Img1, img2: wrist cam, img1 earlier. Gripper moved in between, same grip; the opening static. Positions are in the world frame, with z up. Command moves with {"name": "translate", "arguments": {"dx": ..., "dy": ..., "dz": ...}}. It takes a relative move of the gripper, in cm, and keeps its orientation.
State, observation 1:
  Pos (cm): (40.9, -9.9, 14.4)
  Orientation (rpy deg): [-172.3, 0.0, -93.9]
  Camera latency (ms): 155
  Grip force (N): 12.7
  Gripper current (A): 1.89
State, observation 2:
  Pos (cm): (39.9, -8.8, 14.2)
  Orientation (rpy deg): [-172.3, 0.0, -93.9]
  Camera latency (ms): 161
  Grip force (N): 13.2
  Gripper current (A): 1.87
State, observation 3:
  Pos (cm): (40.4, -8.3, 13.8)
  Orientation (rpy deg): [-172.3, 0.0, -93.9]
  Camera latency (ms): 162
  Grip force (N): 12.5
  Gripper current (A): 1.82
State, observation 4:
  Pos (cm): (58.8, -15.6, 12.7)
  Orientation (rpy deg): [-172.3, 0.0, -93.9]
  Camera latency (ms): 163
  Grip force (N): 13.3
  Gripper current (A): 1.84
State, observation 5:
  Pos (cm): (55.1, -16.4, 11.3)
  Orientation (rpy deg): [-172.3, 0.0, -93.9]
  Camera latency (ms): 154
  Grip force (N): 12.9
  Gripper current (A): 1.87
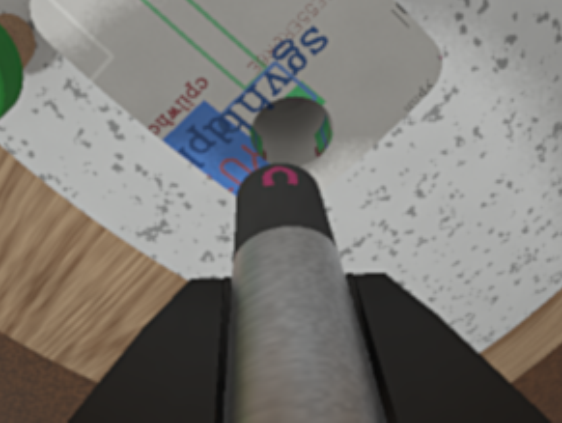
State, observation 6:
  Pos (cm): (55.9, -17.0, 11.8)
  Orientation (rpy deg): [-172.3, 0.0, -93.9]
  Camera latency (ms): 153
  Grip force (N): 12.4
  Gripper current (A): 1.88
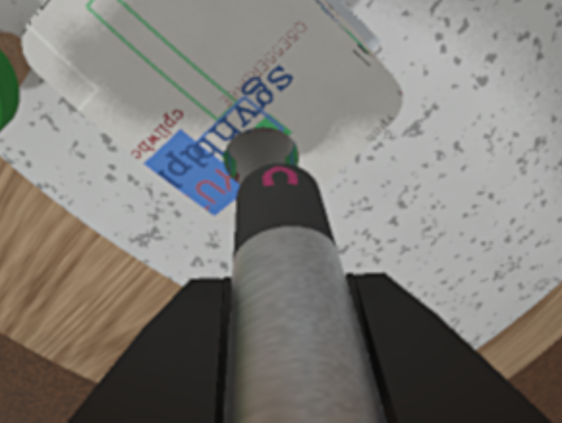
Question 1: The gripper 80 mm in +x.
{"name": "translate", "arguments": {"dx": 8.0, "dy": 0.0, "dz": 0.0}}
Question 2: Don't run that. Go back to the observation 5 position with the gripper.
{"name": "translate", "arguments": {"dx": -0.8, "dy": 0.6, "dz": -0.5}}
